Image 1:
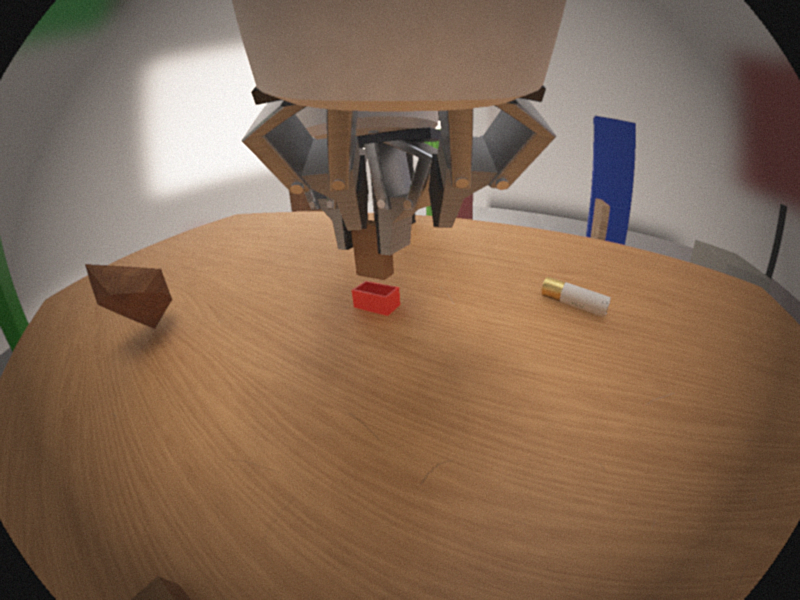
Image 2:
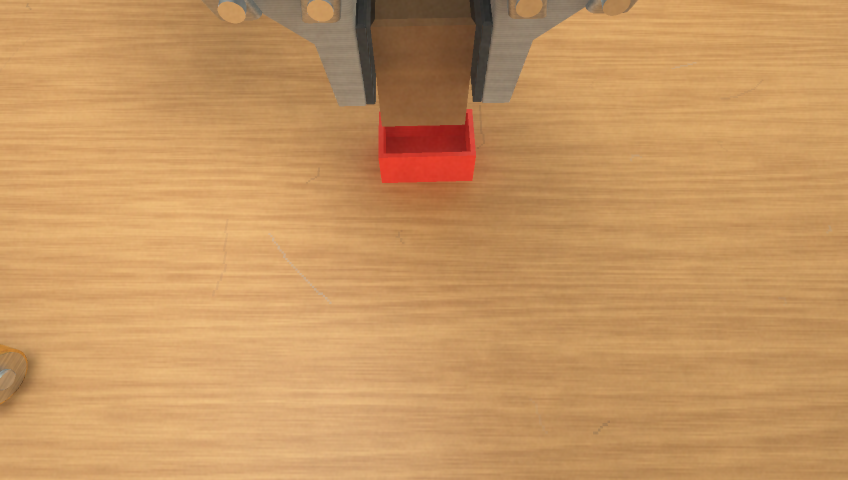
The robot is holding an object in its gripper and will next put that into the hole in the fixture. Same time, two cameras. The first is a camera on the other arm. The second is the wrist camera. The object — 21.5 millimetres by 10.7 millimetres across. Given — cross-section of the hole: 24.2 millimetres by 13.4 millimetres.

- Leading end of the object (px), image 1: (375, 275)
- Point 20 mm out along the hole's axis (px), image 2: (426, 83)
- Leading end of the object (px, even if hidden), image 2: (422, 111)
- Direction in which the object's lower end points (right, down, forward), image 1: [0.05, 0.89, 0.46]
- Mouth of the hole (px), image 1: (375, 288)
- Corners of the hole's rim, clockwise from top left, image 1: (354, 289), (366, 281), (396, 287), (385, 296)
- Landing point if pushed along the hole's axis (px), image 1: (376, 288)
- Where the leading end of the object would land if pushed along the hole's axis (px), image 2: (423, 133)

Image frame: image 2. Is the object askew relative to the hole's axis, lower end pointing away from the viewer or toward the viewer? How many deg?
0 degrees

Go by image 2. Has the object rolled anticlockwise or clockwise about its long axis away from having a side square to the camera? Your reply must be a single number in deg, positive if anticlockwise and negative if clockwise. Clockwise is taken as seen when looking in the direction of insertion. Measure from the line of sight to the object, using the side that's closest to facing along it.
1
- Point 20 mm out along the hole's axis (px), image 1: (372, 259)
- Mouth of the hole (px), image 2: (426, 132)
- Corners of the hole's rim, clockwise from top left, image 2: (383, 115), (467, 112), (470, 151), (383, 153)
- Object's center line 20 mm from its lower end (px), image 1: (372, 245)
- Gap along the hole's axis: 9.3 mm
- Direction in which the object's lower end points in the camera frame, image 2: [0.00, 0.43, 0.90]
